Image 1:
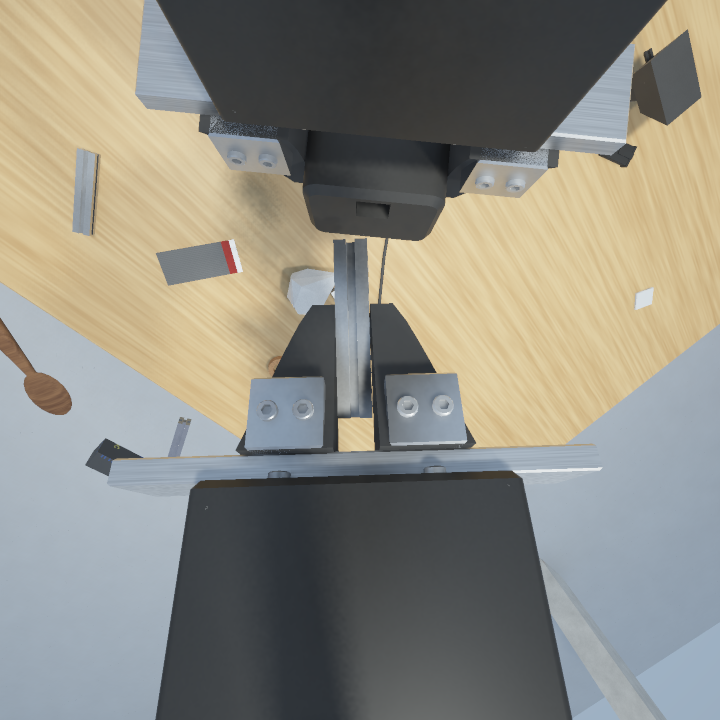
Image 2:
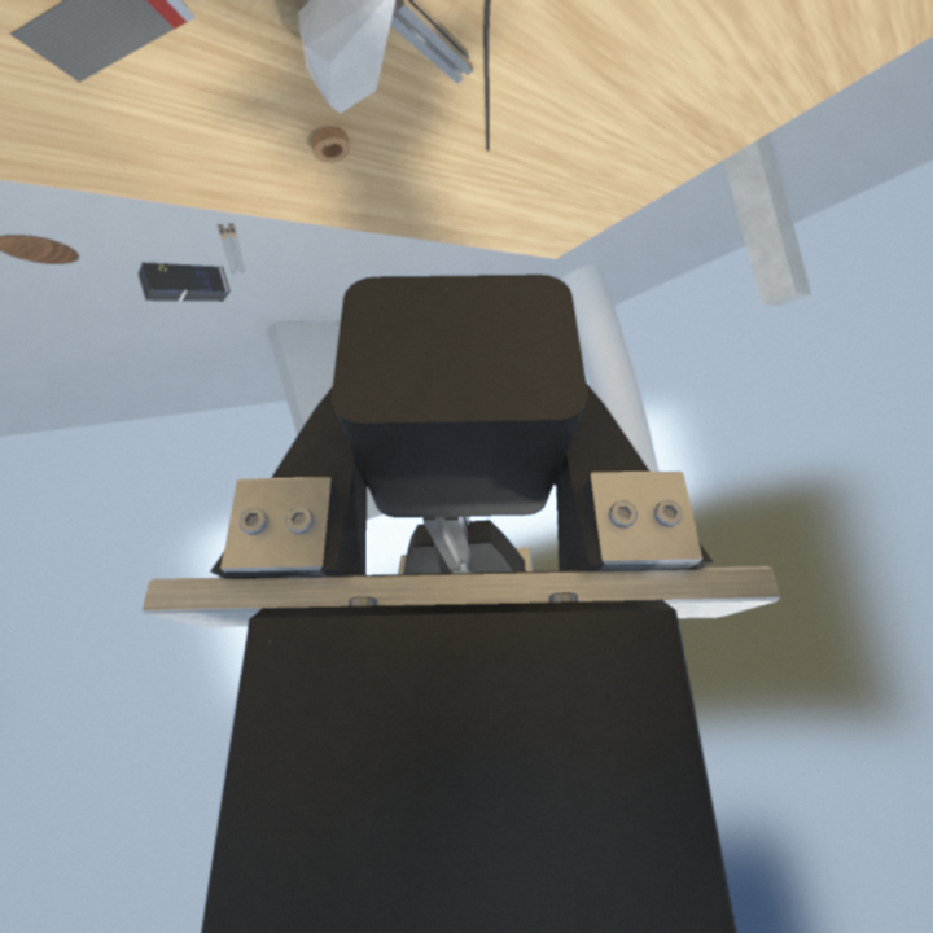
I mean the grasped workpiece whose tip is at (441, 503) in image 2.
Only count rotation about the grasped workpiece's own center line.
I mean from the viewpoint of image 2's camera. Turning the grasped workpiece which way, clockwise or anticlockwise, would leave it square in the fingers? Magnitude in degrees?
4 degrees anticlockwise

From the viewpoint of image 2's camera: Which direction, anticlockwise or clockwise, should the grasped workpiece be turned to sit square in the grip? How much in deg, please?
4 degrees anticlockwise
